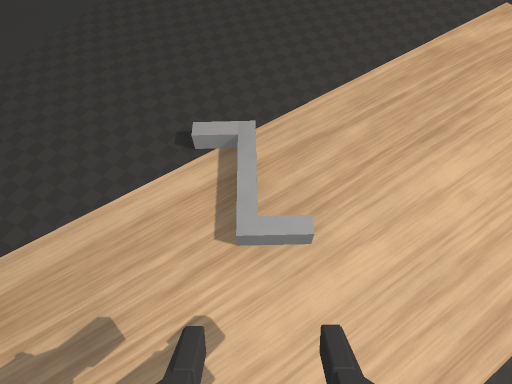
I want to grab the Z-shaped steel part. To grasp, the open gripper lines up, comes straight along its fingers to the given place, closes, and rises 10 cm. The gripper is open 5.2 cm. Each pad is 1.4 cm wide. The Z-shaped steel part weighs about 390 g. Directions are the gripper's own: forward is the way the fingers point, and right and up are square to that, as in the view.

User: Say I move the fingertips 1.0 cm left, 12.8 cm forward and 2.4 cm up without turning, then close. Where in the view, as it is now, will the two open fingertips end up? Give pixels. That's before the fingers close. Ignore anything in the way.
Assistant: [215, 197] and [279, 196]

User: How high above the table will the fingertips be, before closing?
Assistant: 0.0 cm

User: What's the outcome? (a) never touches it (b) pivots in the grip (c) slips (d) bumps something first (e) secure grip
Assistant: d

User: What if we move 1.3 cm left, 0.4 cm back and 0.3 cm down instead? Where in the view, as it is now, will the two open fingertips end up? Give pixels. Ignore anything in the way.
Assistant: [176, 352] and [292, 351]

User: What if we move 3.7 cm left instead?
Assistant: [124, 341] and [237, 339]
